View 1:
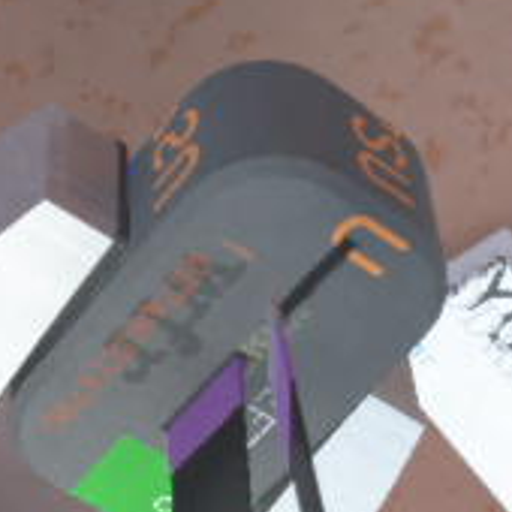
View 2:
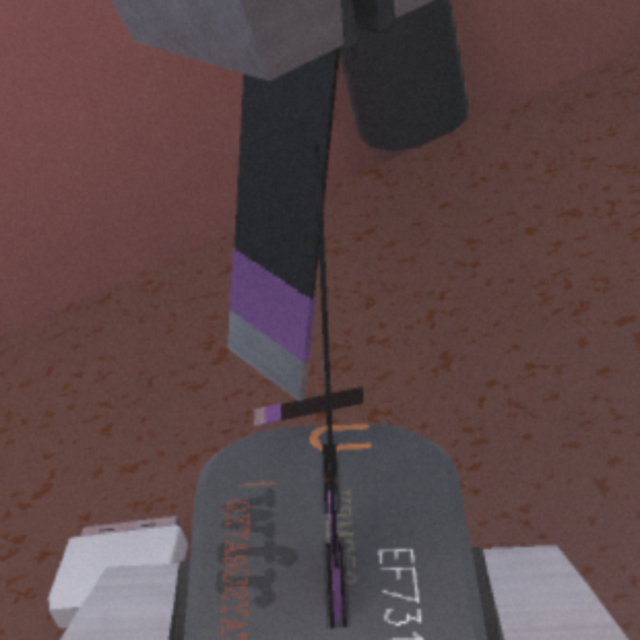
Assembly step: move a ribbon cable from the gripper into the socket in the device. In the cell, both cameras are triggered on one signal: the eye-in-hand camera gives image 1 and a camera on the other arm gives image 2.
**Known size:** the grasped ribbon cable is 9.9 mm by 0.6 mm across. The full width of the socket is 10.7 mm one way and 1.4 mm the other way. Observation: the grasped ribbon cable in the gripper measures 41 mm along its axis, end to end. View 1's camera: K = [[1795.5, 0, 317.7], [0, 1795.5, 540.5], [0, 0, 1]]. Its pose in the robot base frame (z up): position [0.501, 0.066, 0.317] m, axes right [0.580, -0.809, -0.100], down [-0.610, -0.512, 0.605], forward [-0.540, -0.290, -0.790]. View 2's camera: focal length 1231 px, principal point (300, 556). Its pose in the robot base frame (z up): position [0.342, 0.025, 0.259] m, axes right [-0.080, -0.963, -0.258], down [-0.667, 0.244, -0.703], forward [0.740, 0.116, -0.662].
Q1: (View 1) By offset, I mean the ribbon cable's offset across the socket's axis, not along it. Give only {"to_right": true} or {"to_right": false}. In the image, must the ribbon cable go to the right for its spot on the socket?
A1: {"to_right": true}
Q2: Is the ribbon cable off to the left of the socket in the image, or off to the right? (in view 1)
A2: It's off to the left.
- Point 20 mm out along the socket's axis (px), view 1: (329, 444)
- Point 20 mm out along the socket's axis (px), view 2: (322, 288)
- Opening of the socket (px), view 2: (330, 475)
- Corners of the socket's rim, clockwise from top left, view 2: (322, 441), (336, 441), (340, 511), (325, 512)
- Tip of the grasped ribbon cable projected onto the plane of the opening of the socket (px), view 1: (263, 248)
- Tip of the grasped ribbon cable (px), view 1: (271, 335)
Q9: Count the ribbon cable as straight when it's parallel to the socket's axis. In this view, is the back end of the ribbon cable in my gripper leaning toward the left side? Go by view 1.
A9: No
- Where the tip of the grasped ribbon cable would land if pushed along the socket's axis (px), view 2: (274, 474)
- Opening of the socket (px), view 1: (310, 284)
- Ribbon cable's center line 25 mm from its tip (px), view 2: (286, 94)
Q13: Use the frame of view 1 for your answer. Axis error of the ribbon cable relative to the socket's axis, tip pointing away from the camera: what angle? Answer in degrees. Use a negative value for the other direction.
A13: -5.5
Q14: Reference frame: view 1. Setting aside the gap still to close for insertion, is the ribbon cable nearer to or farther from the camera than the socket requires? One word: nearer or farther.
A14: nearer
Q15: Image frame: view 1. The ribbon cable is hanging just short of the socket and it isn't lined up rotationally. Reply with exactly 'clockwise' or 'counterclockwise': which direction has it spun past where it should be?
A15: counterclockwise
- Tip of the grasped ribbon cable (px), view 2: (265, 373)
